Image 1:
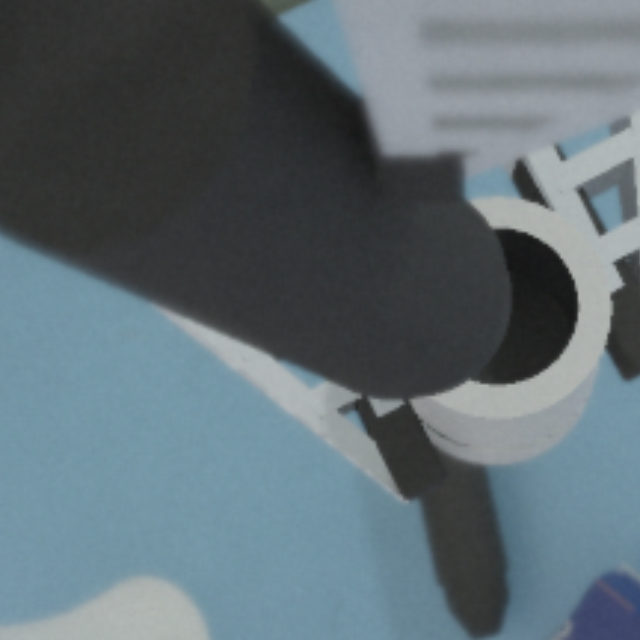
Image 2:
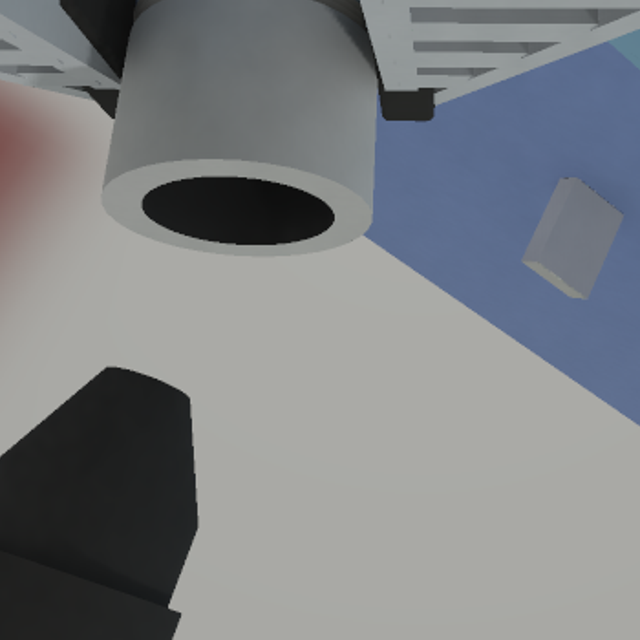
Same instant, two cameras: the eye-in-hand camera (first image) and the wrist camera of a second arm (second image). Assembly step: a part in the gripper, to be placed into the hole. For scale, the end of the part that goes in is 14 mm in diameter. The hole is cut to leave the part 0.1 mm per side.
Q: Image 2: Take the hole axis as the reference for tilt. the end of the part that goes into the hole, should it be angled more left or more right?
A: left

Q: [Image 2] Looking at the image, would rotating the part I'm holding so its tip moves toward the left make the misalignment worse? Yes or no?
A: No

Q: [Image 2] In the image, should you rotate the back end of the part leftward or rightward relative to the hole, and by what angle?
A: Rightward, 16°

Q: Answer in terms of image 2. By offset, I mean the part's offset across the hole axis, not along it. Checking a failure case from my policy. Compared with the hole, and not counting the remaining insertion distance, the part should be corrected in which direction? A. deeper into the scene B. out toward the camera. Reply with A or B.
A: B

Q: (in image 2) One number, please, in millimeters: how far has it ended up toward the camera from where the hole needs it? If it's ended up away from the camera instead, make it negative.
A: -3.8 mm

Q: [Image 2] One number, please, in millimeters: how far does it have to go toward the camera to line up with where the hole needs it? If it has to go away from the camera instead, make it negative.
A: +3.8 mm

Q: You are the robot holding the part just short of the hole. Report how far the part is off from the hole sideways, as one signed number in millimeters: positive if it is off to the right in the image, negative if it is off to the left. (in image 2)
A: -5.0 mm

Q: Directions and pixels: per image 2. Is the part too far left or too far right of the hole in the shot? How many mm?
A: Left, 5.0 mm
